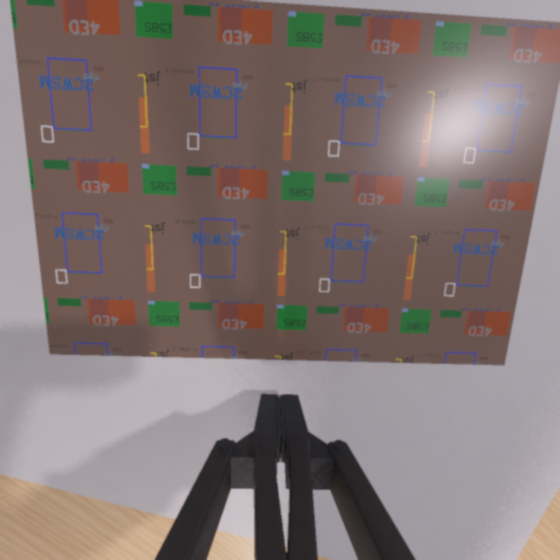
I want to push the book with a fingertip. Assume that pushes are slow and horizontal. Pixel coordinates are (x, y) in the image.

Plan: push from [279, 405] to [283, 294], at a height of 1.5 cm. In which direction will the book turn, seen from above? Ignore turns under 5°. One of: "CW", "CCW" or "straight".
straight
